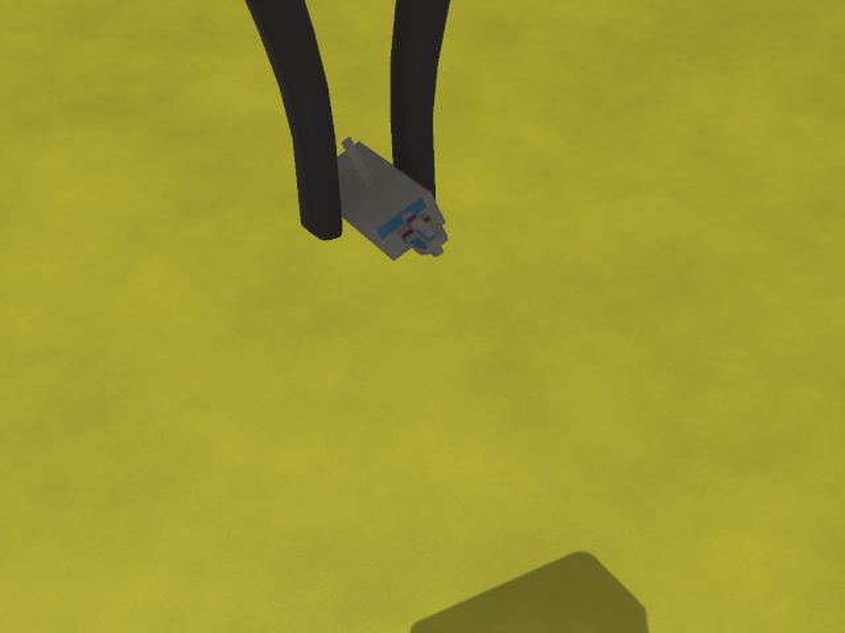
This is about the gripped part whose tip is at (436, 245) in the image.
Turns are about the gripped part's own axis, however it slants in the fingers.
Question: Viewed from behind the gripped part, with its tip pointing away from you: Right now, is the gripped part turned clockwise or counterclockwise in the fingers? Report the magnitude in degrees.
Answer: 23° clockwise
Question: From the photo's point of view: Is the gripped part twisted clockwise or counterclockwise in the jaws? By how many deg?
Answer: 23° counterclockwise
